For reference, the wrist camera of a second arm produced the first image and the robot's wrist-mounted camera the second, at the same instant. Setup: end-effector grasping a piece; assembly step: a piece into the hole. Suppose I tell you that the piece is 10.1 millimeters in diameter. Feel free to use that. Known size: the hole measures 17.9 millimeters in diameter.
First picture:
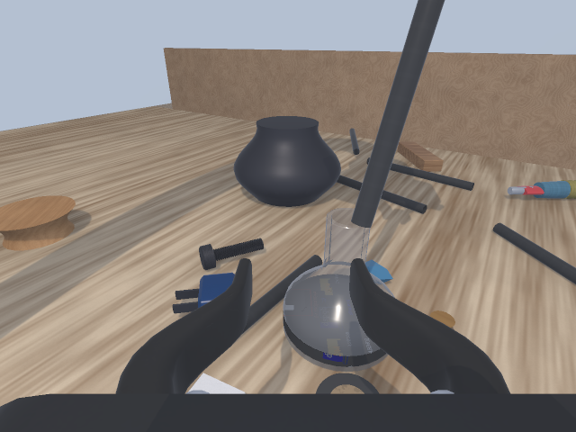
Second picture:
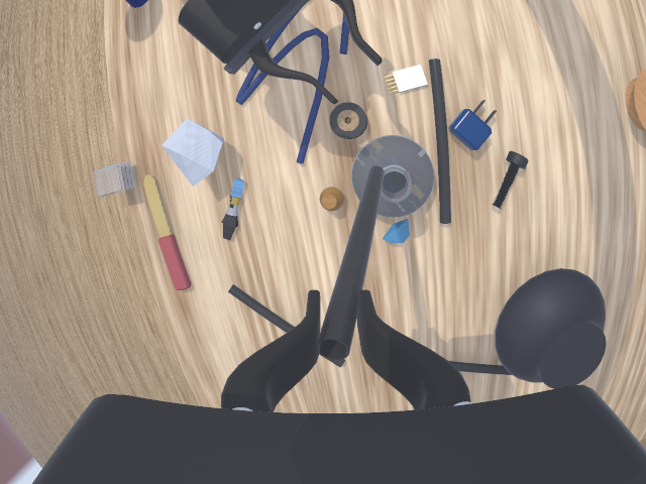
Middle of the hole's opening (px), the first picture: (348, 217)
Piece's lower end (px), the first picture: (361, 223)
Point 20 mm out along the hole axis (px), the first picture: (352, 181)
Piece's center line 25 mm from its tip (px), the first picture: (376, 173)
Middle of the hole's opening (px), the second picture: (394, 185)
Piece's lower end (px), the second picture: (376, 173)
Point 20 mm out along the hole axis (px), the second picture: (395, 189)
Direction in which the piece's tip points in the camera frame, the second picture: [0.21, -0.54, 0.81]
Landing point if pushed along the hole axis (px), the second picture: (376, 172)
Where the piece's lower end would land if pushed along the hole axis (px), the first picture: (360, 230)
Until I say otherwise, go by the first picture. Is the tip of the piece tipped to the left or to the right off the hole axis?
Left
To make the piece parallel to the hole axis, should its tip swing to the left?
No
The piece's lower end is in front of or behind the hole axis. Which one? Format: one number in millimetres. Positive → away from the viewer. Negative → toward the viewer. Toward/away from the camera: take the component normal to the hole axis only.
-12.6
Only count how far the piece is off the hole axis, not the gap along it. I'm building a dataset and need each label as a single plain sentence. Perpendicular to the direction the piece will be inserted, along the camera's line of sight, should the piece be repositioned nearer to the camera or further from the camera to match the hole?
It should be repositioned further from the camera.
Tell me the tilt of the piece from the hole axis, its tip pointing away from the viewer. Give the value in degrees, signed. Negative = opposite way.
-13.0
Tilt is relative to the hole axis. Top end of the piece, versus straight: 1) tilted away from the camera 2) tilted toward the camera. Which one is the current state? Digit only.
1
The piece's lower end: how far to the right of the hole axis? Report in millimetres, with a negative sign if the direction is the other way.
+6.3
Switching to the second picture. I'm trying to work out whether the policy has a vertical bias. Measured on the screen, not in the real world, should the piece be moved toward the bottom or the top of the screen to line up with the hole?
Bottom
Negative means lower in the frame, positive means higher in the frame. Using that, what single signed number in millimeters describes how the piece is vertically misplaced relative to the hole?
+7.6 mm
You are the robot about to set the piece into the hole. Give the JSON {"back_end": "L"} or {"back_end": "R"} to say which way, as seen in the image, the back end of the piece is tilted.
{"back_end": "L"}
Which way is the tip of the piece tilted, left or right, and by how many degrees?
Right, 2.5 degrees
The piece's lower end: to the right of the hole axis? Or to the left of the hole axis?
Left
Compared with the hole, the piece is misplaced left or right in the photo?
Left
